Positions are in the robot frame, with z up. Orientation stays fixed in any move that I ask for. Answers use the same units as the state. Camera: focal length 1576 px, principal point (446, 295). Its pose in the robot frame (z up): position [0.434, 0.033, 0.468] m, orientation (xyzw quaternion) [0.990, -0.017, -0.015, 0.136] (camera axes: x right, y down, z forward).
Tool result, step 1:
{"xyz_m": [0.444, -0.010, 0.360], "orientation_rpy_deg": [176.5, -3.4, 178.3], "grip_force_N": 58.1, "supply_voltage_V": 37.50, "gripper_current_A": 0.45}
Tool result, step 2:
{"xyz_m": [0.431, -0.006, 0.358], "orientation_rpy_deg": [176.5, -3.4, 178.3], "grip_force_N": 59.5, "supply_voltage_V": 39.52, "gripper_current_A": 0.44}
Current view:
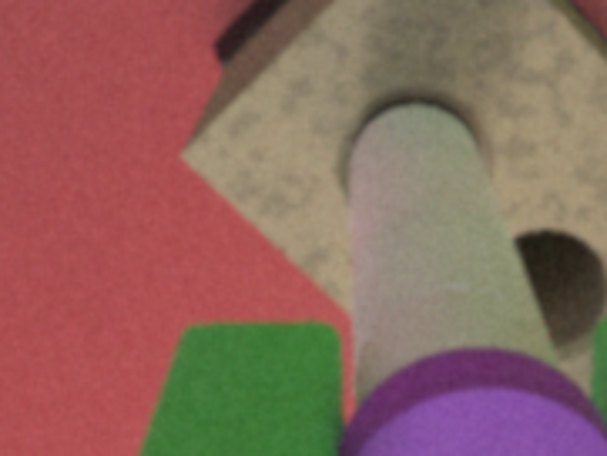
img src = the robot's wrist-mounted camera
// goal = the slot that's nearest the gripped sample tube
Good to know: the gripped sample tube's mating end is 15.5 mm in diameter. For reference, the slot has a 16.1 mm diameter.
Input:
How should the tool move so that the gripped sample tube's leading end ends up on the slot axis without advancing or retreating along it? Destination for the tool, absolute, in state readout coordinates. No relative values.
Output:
[0.431, -0.006, 0.358]

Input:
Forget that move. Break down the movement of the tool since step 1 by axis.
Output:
[-0.013, 0.004, -0.002]

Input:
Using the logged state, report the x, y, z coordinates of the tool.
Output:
[0.431, -0.006, 0.358]
